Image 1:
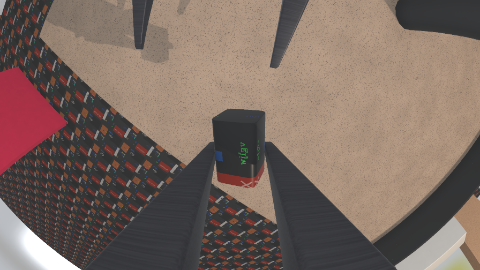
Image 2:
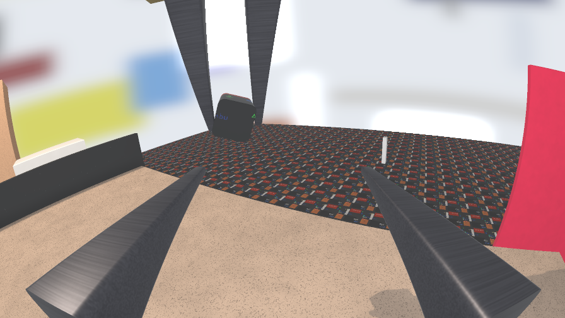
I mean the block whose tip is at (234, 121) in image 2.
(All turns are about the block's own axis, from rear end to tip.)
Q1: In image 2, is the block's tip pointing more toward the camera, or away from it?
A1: Toward
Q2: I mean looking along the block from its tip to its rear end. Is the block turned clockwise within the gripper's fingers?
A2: Yes
